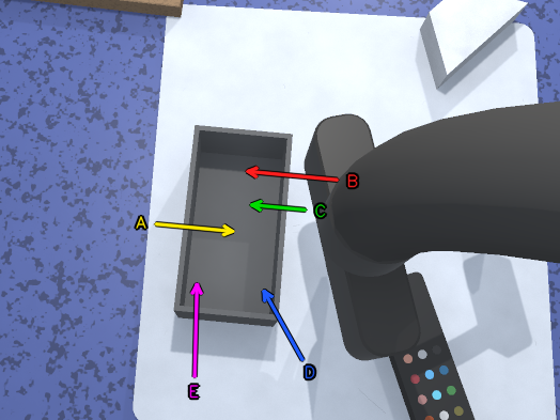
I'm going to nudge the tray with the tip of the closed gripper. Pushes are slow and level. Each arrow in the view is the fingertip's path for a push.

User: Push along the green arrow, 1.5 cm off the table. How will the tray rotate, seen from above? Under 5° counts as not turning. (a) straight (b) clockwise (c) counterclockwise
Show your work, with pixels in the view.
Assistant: The push goes from (304, 209) to (252, 204).
In the view, it goes mostly left.
The center of mass is at (234, 229).
The push's line passes above the center of mass.
Pushing left, above the center of mass, turns it counterclockwise.
Answer: c
